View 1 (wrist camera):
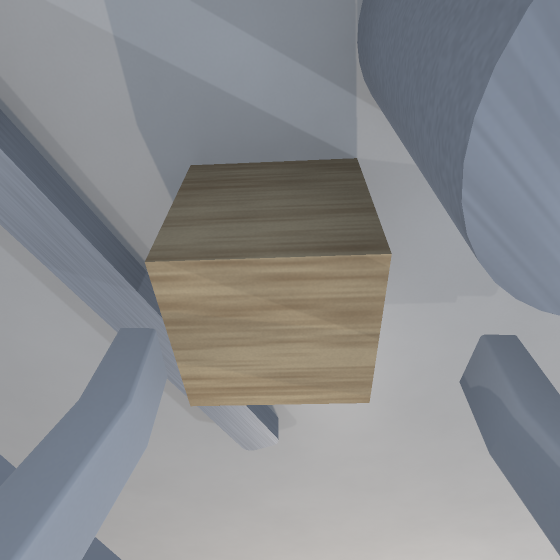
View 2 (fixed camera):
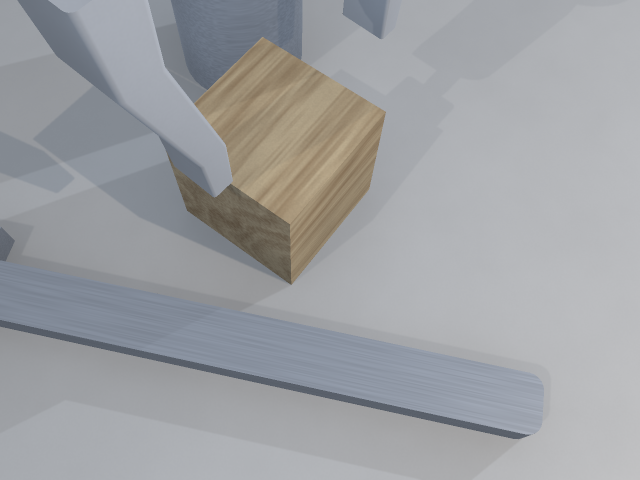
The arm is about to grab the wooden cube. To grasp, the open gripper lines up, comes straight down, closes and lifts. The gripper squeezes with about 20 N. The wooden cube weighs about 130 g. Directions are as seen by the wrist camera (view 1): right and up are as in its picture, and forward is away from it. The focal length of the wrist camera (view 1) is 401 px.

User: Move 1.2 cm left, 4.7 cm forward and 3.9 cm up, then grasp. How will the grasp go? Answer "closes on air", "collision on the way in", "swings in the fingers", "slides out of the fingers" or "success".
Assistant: success

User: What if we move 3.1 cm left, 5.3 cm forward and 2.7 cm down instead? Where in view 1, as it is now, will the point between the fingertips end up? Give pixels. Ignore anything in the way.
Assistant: (226, 398)

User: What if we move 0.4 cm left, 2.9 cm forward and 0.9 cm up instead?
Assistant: (296, 314)

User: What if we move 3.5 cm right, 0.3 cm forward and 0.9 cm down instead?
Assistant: (437, 386)

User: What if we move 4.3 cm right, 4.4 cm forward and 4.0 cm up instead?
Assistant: (417, 232)
